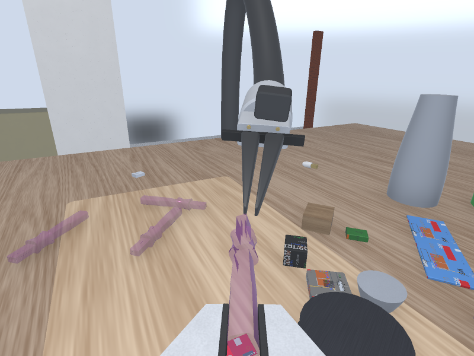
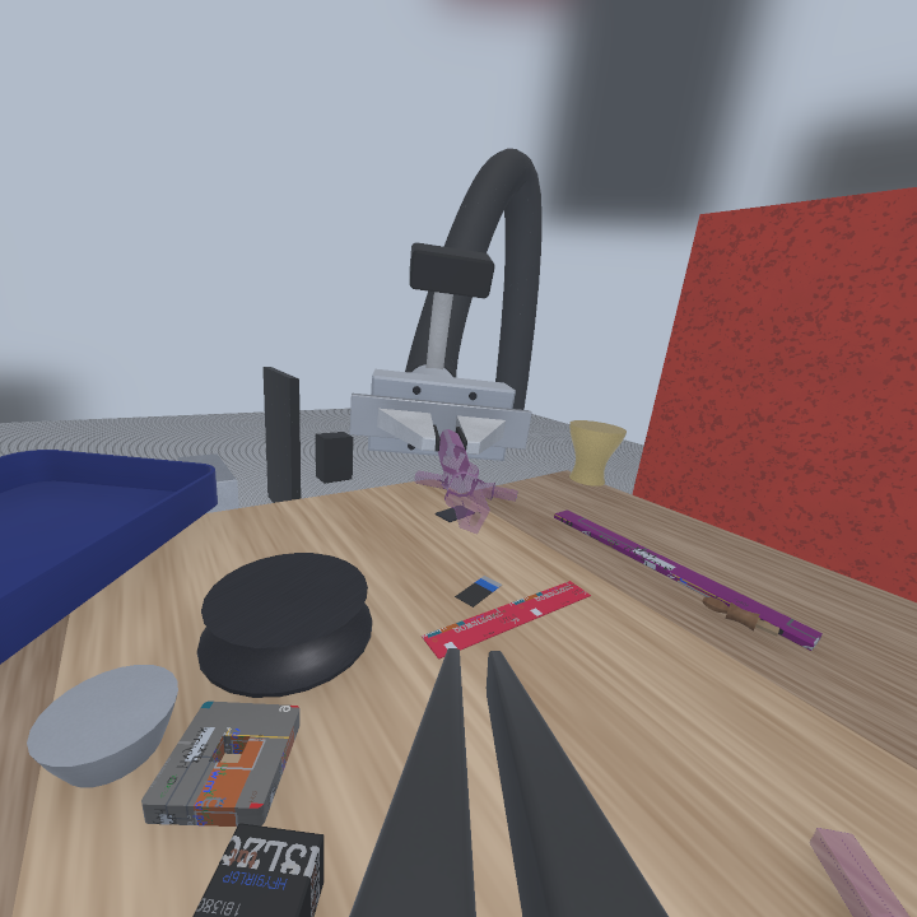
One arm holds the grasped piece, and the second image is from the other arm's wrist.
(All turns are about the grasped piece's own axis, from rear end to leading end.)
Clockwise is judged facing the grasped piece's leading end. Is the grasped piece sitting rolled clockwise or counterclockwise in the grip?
Clockwise

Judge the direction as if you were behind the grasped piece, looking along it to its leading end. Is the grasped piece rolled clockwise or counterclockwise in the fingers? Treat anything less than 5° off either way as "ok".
Counterclockwise
